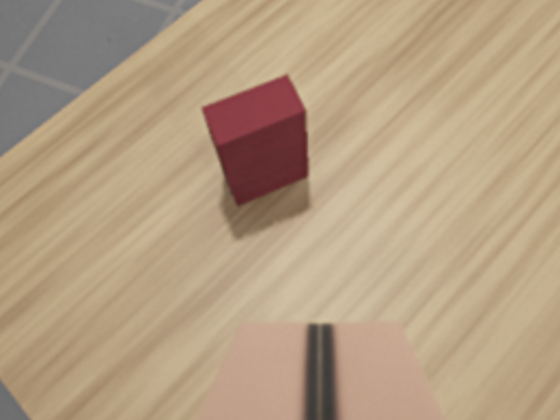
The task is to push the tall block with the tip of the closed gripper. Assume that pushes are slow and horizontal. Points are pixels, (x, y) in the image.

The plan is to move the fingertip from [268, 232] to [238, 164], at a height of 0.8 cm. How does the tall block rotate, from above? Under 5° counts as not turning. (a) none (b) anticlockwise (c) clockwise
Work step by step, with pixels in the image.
In the image, it goes mostly up.
The center of mass is at [260, 145]. Projected to the push's height, it's at [264, 168].
The push's line passes left of the center of mass.
Pushing up, left of the center of mass, turns it clockwise.
Answer: c
